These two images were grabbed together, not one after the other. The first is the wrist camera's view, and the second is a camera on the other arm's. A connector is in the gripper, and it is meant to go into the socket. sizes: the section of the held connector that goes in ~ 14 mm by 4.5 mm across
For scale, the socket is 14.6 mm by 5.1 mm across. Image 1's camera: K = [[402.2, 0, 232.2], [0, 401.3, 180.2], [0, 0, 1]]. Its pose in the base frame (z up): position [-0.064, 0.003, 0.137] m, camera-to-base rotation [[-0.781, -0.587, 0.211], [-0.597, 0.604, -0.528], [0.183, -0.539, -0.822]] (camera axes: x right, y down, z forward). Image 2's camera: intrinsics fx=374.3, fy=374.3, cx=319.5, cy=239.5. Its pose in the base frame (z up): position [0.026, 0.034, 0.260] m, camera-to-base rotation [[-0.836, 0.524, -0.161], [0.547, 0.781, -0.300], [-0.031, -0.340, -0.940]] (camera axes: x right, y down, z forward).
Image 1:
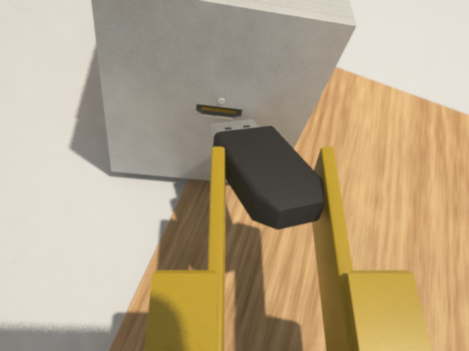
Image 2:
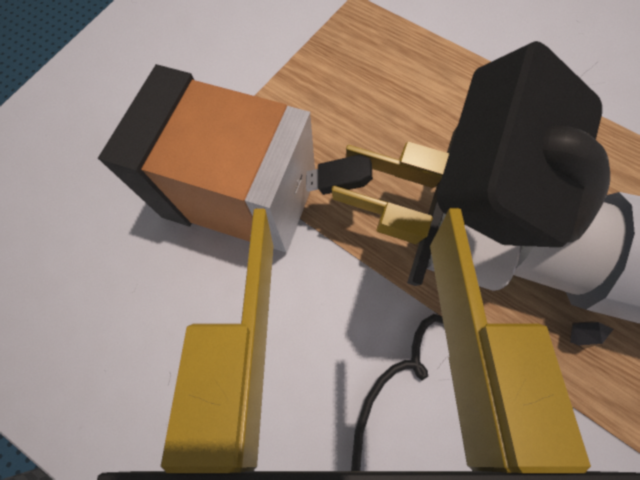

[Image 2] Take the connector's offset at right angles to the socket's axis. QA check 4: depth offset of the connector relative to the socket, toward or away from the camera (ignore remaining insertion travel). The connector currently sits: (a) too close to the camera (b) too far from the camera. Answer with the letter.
b
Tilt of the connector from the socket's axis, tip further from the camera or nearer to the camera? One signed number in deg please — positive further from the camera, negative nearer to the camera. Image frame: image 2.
10
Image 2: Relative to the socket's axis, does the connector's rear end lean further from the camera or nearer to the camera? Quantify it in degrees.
nearer, 10°
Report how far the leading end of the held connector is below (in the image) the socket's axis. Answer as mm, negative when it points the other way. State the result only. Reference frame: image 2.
-3.3
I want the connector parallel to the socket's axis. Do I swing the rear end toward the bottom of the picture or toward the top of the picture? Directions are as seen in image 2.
down
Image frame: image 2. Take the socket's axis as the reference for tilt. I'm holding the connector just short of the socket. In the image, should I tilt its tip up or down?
Up
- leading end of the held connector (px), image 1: [231, 126]
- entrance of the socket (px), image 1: [218, 112]
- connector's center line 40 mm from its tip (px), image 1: [294, 207]
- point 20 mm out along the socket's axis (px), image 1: [218, 163]
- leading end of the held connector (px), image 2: [307, 182]
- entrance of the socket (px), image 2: [298, 184]
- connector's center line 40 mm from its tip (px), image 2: [366, 169]
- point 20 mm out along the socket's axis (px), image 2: [327, 193]
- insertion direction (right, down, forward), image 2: [-0.95, -0.30, 0.14]
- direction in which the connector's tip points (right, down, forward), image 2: [-0.93, 0.14, 0.34]
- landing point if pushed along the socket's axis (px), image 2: [300, 180]
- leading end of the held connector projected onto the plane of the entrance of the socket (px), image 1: [231, 116]
